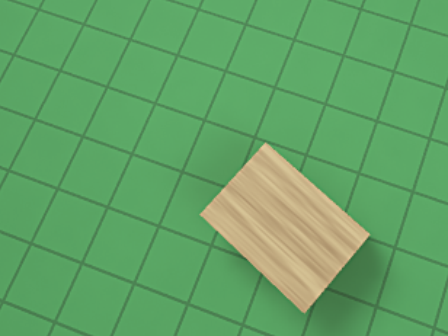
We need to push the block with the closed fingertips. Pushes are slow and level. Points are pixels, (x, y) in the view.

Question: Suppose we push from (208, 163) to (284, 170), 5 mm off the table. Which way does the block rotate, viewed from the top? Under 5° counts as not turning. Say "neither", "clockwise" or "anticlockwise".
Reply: clockwise
